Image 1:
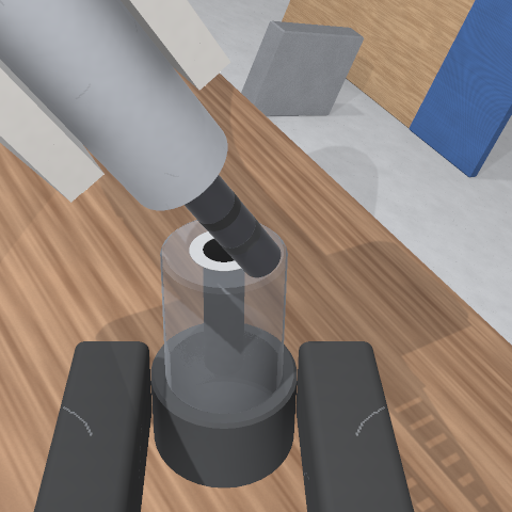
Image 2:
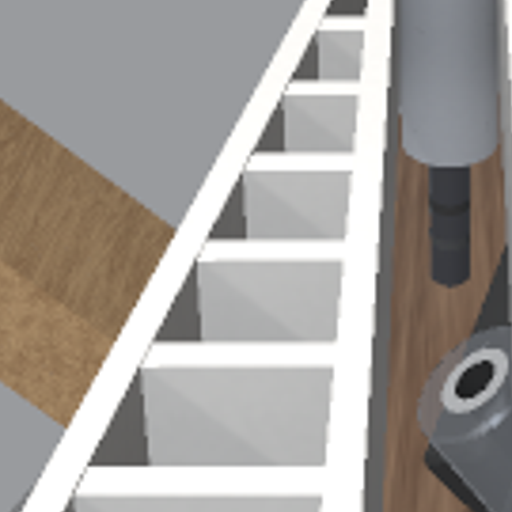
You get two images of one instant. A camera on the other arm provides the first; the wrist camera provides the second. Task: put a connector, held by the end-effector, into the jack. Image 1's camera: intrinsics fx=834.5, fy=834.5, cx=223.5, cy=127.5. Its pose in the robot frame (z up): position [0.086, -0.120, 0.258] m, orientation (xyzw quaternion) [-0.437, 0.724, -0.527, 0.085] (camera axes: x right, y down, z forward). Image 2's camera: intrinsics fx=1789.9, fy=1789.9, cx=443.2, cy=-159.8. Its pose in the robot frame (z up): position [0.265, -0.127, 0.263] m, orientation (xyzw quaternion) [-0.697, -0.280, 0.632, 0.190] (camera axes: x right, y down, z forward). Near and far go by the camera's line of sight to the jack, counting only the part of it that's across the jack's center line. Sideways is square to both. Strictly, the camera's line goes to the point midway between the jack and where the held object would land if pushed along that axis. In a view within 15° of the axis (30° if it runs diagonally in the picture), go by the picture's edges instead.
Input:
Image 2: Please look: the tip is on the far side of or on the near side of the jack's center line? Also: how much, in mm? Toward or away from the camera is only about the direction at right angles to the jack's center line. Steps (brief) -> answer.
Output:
Image 2: tip at (450, 278), jack at (475, 380)
Image 1: tip at (264, 262), jack at (224, 249)
Let g be the gap along the axis, d the offset away from image 2's camera, and s the offset to the right in image 2
s ≈ 3.8 mm
In image 2 it looks 7.7 mm out along the axis: 0.83 g + 0.56 d - 0.01 s = 7.7
In image 1 it looks -1.1 mm out along the axis: 0.8 g - 0.37 d - 0.46 s = -1.1
Solving: g = 4.3 mm, d = 7.5 mm
So: Far side, 7.5 mm

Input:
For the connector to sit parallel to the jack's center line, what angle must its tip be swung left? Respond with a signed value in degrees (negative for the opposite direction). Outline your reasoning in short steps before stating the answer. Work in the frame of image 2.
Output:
Tip at (450, 278)
20 mm back along its center line: (449, 77)
If it were straight, that would be at (317, 114)
The difference has a component of 124.3 px right
At about 12.28 px/mm, that's 124.3 / 12.28 = 10.1 mm
Its rear end leans asin(10.1 / 20) = 30° that way, so its tip points left
So: -30

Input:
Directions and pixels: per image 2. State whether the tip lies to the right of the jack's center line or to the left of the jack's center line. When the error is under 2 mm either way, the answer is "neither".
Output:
Right
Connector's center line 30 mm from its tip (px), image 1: (45, 11)
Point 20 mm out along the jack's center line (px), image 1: (224, 53)
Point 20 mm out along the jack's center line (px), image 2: (337, 213)
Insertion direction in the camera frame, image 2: [0.55, 0.76, 0.35]
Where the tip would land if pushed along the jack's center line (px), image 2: (477, 312)
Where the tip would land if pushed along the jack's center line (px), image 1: (263, 302)
